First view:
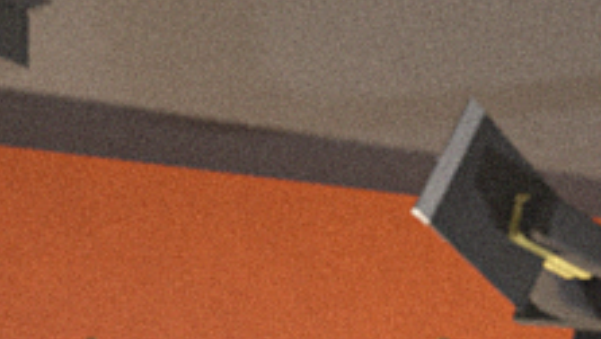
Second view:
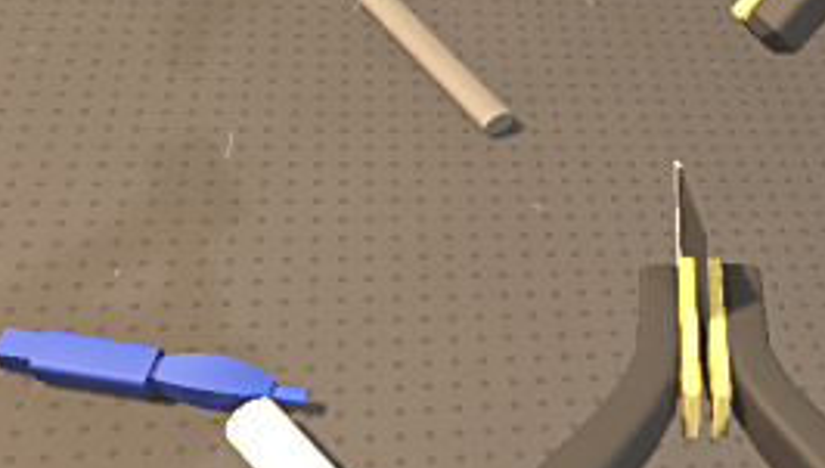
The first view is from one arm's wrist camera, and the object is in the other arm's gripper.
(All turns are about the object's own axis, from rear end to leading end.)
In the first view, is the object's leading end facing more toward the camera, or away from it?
Toward

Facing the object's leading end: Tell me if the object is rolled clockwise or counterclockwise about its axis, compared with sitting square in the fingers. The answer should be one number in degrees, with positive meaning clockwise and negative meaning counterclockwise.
2.7

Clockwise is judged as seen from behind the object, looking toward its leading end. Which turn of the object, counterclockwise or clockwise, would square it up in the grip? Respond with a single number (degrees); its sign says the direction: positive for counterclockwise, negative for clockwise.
-2.7
